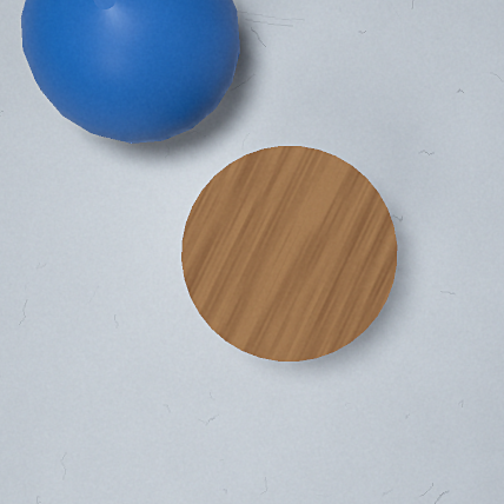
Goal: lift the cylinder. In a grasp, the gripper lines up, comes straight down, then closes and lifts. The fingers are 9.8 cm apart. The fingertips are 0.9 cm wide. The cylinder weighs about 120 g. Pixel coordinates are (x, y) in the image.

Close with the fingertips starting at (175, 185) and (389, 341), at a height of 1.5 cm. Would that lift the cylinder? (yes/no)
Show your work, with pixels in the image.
Way in: clear.
The fingers overlap it by 3.6 cm from their tips.
Width at the pads: 6.8 cm
Once gripped, the pads press on it about 5° from head-on.
Weight: about 120 g
Center of mass: (291, 254), 0.5 cm horizontally from the middle of where it's gripped
The pads can hold that.
Answer: yes
